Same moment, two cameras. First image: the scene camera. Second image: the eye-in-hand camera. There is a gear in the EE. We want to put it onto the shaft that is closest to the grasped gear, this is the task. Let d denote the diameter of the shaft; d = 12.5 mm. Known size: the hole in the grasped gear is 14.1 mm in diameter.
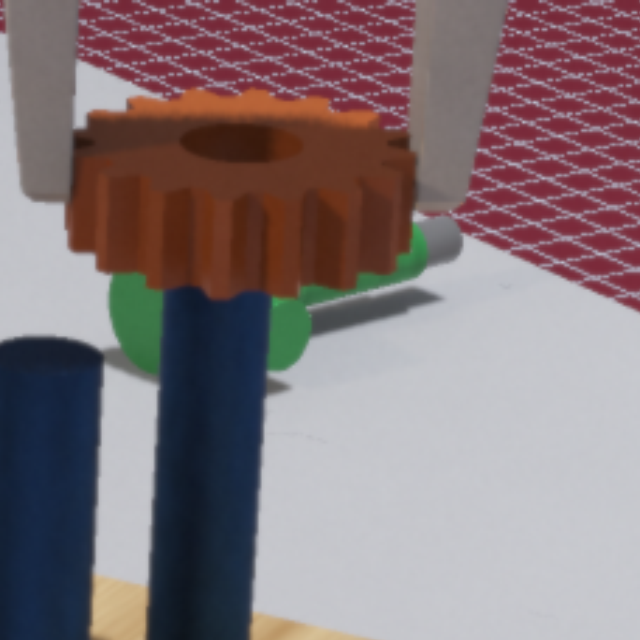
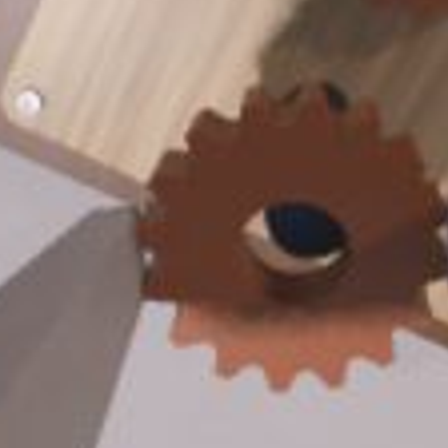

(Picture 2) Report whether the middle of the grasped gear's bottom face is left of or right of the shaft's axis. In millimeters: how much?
Left, 1.8 mm

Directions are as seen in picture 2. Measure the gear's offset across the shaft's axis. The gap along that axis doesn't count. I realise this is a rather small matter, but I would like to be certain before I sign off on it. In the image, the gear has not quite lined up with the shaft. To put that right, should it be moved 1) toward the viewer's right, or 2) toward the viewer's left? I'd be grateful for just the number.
1

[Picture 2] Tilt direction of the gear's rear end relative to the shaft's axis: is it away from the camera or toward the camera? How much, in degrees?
Toward, 1°
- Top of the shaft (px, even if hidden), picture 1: (220, 245)
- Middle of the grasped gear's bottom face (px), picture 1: (237, 238)
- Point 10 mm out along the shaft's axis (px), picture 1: (225, 160)
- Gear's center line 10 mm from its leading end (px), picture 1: (241, 155)
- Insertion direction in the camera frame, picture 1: [-0.04, 0.91, 0.42]
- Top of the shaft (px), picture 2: (311, 218)
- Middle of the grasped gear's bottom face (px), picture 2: (296, 224)
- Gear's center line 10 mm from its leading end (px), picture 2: (295, 250)
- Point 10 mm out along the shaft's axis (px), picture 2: (309, 245)
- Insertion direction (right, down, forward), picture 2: [-0.08, -0.38, 0.92]
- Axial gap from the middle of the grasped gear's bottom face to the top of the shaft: 0.6 mm
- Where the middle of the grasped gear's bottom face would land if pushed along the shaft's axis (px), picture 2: (297, 222)
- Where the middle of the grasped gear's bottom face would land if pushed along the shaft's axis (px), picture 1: (236, 243)
